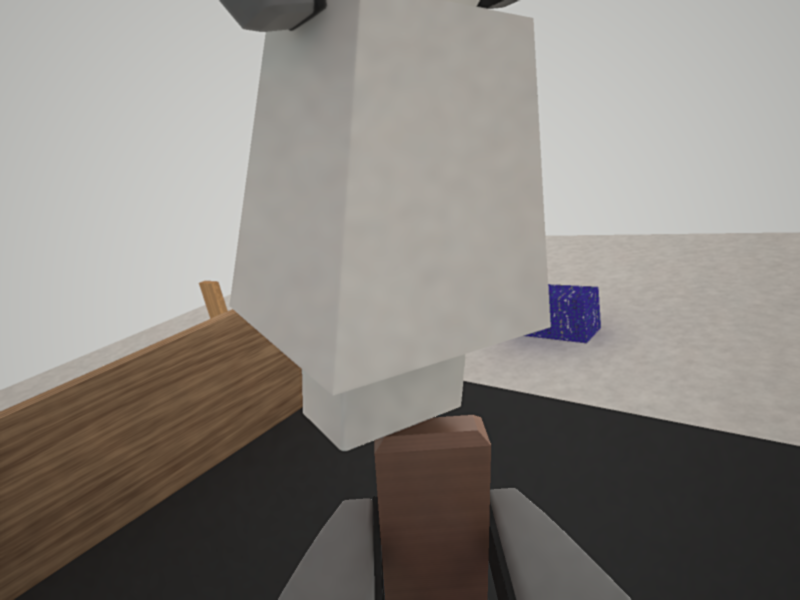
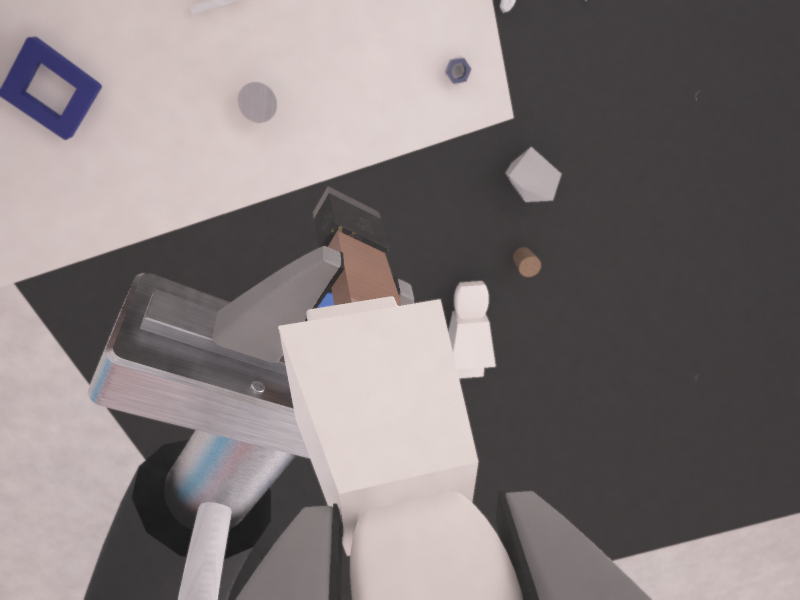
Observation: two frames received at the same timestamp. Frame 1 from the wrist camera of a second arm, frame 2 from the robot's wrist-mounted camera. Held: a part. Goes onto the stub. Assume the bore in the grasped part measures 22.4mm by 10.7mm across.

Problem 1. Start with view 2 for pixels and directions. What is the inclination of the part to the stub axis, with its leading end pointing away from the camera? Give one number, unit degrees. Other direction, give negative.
-3

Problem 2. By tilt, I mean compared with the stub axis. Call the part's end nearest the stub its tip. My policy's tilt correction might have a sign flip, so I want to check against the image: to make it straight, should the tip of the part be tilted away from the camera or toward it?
The tip should be tilted away from the camera.

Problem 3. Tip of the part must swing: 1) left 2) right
2

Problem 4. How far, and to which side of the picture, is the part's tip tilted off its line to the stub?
4° to the left

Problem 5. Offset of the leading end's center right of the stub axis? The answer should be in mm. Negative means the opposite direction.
-6.0

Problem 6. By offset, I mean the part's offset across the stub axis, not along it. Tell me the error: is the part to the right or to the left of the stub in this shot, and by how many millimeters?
To the left, 6.0 millimeters

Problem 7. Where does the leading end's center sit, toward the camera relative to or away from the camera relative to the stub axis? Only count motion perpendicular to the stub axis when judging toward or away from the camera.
Toward

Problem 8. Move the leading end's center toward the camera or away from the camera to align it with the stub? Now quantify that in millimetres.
5.7 mm away

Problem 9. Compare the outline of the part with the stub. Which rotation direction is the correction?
Clockwise

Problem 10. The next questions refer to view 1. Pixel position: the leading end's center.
(383, 409)

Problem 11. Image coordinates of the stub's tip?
(430, 425)

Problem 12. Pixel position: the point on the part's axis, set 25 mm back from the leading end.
(389, 278)

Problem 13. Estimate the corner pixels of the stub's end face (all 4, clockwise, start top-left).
(384, 420), (472, 414), (477, 430), (384, 436)

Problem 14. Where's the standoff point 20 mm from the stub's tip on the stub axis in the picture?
(427, 325)

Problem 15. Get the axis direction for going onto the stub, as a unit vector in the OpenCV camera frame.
[0.05, 0.93, 0.37]

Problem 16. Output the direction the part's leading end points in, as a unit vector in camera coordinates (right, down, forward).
[-0.04, 0.93, 0.36]

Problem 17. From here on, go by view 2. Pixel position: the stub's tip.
(373, 323)

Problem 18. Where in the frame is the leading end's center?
(352, 321)

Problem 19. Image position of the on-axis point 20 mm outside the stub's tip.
(383, 366)

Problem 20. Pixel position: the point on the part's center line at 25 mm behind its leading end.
(370, 380)

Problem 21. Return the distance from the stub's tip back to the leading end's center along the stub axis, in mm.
3.8

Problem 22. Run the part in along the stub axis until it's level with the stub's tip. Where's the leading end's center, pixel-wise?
(350, 313)

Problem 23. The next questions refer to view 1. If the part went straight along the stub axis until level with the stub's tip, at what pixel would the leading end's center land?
(384, 427)
